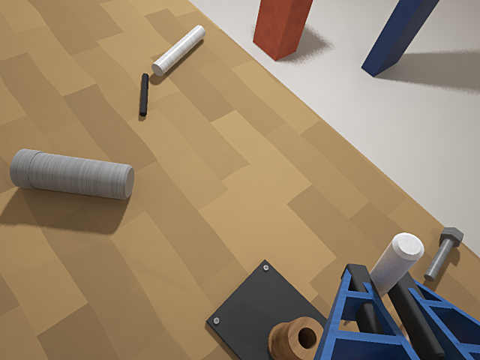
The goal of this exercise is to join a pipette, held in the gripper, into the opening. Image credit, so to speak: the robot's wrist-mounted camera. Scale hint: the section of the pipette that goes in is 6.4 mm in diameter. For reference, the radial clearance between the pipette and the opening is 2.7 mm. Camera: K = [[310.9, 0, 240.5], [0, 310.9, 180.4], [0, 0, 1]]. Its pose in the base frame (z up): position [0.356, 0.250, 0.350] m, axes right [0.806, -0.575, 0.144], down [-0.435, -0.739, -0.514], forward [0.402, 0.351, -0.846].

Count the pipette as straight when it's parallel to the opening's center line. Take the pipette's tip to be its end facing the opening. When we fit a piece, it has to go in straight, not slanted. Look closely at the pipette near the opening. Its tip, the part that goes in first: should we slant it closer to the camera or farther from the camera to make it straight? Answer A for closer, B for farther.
A
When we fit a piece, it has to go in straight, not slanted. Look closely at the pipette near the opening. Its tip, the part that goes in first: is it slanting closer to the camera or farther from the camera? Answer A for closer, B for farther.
B
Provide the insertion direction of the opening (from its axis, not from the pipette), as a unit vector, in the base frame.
[0.00, 0.00, -1.00]
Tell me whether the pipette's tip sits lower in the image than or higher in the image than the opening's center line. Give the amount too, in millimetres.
higher, 1 mm
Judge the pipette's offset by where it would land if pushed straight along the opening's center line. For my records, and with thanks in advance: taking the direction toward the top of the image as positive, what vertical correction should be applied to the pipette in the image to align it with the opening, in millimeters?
-1 mm
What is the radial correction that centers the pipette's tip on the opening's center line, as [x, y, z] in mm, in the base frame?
[-0.8, -1.2, 0.0]
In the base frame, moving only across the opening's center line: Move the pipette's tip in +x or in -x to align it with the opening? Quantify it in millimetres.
-x, 1 mm
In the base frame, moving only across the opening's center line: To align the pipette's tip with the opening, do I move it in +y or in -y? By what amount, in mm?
-y, 1 mm
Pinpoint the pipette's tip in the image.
x=344, y=324
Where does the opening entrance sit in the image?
x=307, y=338
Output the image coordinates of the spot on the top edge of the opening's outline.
x=304, y=327
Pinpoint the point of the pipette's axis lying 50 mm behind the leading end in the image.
x=370, y=292
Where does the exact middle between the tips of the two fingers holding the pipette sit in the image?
x=373, y=274
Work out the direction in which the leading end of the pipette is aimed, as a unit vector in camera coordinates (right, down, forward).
[0.10, 0.58, 0.81]
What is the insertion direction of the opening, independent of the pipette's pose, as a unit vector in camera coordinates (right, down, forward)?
[-0.14, 0.51, 0.85]
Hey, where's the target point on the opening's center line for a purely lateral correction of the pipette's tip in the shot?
x=345, y=328
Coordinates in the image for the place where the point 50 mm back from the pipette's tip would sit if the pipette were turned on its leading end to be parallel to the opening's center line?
x=410, y=305
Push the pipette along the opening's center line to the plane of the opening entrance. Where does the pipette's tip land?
x=307, y=335
